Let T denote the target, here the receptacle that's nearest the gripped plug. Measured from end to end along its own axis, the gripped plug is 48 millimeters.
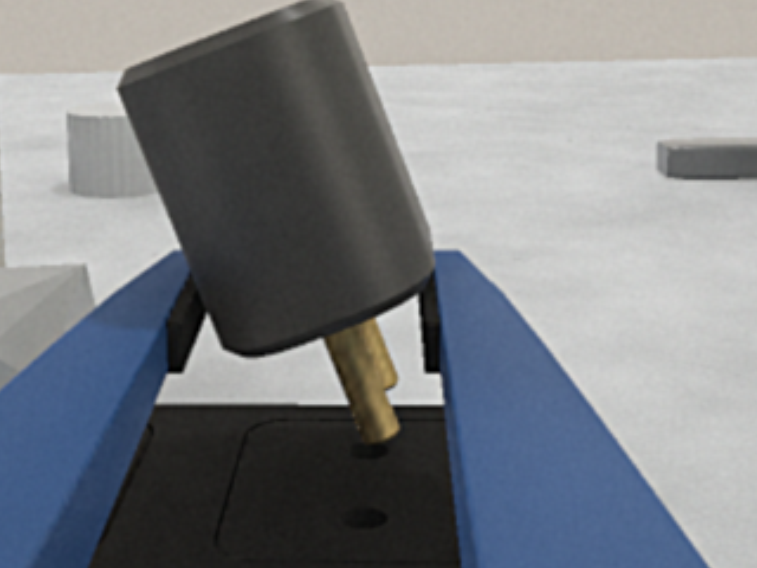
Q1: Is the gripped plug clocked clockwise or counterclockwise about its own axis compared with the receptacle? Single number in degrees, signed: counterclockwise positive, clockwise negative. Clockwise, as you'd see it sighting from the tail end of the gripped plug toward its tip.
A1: 1
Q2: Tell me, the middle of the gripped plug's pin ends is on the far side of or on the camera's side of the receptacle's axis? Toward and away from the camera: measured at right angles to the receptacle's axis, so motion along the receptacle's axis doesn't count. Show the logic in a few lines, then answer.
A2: Tip at [383, 411], receptacle at [366, 482]
Gap along the axis ≈ 8.2 mm
Pushed straight in, it lands at [383, 476]
Its miss has a component of 6.0 px away from the camera
Scale that way ≈ 3.51 px/mm
Offset = 6.0 / 3.51 = 1.7 mm
=> far side
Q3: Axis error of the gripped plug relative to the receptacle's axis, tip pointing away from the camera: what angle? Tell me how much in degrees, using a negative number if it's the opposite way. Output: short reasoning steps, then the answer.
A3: If it were straight, the gripped plug would be seen about 69° from end-on
It's seen about 74° from end-on
Its tail end leans 74 - 69 = 5° away from the camera, so its tip points towards the camera
=> -5
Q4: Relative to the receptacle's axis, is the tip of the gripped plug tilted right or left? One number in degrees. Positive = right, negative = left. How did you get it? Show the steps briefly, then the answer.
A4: Tip at [383, 411]
30 mm back along its center line: [291, 177]
If it were straight, that would be at [383, 163]
The difference has a component of 93.0 px left
At about 8.66 px/mm, that's 93.0 / 8.66 = 10.7 mm
Its tail end leans asin(10.7 / 30) = 21° that way, so its tip points right
=> 21
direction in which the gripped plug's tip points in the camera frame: [0.36, 0.93, 0.11]
